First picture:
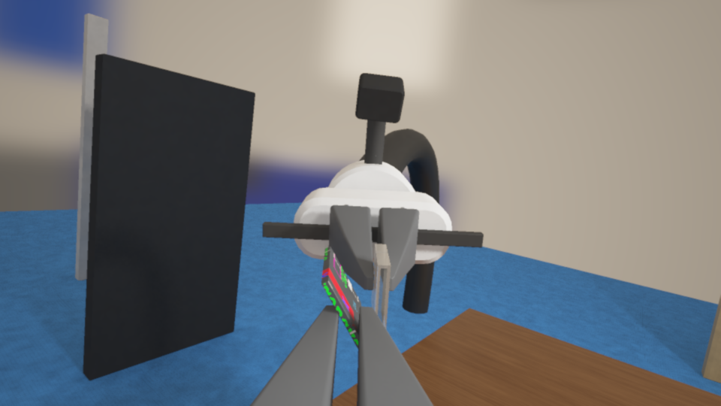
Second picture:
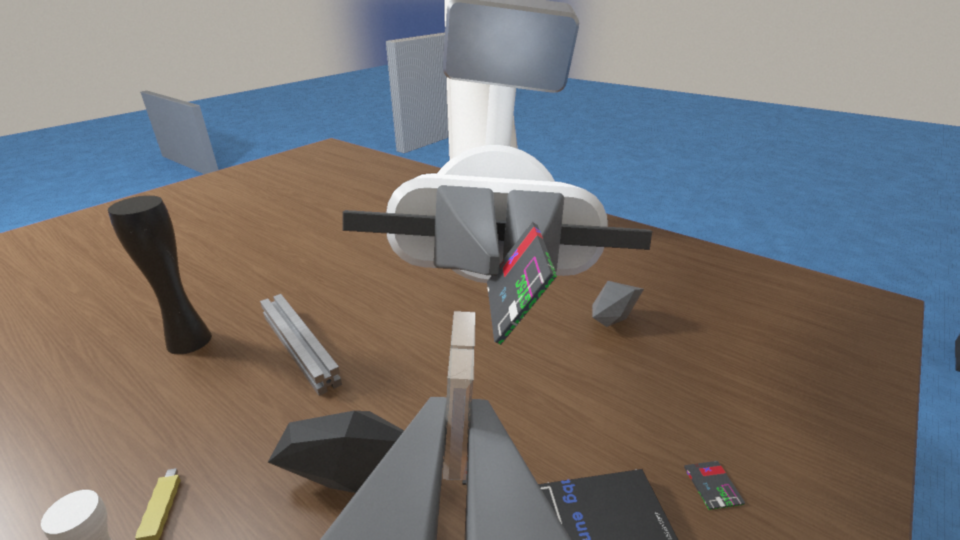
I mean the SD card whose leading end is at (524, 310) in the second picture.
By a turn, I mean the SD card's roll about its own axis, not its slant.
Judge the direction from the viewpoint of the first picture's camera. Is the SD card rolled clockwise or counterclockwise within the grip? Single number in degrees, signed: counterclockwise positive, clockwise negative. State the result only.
30
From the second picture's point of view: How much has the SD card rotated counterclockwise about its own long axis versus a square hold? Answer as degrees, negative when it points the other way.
-30
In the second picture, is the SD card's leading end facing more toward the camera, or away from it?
Toward
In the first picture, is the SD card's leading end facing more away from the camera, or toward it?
Away
